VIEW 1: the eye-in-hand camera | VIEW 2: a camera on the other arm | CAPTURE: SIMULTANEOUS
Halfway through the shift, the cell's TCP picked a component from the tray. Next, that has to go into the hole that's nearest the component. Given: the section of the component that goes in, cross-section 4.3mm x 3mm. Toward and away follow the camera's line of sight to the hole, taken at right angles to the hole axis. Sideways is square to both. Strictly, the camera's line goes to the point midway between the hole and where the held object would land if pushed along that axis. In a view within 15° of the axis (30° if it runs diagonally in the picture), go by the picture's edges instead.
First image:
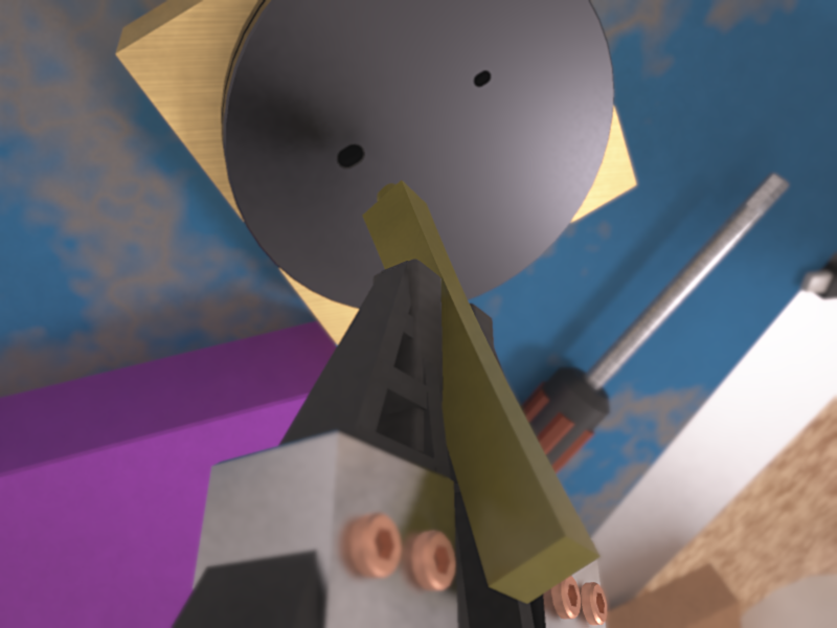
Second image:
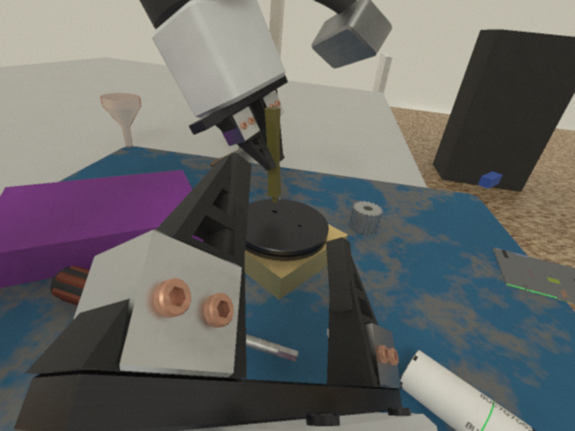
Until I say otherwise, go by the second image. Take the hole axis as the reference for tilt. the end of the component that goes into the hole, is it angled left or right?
right

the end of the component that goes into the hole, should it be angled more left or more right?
left

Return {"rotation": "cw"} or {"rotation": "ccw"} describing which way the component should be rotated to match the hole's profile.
{"rotation": "cw"}

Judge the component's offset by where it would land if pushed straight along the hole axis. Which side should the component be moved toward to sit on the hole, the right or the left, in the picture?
right

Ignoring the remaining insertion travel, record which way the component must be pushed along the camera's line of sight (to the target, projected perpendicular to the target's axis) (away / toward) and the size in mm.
Away, 4 mm

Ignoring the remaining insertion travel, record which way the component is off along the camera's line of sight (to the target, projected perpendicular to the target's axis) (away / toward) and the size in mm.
Toward, 4 mm
